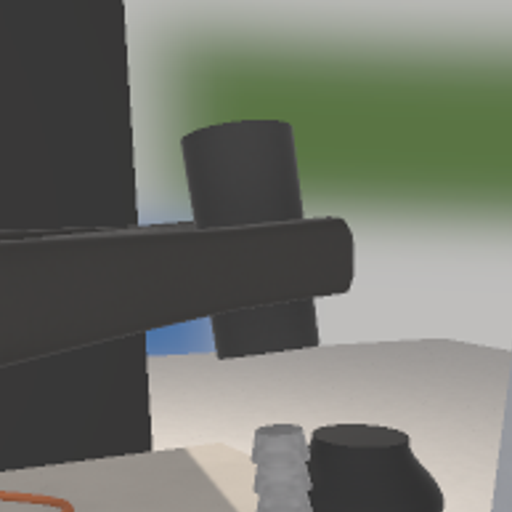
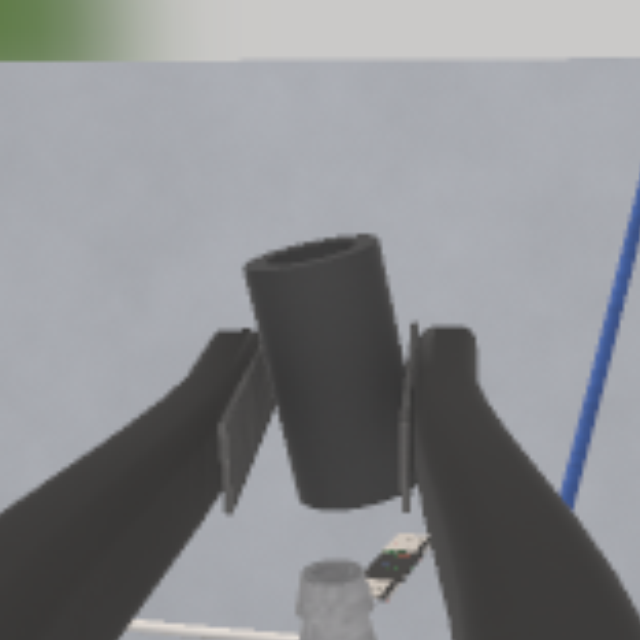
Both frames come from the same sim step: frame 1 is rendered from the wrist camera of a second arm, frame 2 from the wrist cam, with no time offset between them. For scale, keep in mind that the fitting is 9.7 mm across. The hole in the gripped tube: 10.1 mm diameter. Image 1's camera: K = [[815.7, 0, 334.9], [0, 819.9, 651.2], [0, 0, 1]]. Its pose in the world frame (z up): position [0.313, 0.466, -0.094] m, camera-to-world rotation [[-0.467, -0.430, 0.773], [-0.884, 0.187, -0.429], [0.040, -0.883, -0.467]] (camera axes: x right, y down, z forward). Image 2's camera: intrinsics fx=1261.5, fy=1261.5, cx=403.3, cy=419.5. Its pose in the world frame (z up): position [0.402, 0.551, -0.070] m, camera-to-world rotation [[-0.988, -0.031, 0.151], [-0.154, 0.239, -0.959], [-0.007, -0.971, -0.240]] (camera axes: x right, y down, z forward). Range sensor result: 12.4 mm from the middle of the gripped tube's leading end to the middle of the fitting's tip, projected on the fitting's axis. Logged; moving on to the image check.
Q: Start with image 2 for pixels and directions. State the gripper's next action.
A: Tilt the gripped tube's rear end 9° right, pivoting on its leading end. Move the gripped tube 4.2 mm left and 4.0 mm away from the camera. Then push it straight on.
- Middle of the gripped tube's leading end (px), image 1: (268, 352)
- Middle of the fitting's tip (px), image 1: (278, 429)
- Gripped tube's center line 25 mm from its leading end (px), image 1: (239, 155)
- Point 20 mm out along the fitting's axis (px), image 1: (270, 291)
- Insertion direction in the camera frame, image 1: [0.03, 0.88, 0.47]
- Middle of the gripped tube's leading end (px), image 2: (362, 484)
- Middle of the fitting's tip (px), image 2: (332, 572)
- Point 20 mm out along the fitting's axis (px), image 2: (322, 413)
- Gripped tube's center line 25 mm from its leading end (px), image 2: (315, 272)
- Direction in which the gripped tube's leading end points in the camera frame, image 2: [0.20, 0.93, 0.30]
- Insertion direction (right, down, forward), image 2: [0.04, 0.95, 0.30]
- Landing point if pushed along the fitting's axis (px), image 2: (368, 583)
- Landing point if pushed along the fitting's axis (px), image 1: (274, 438)
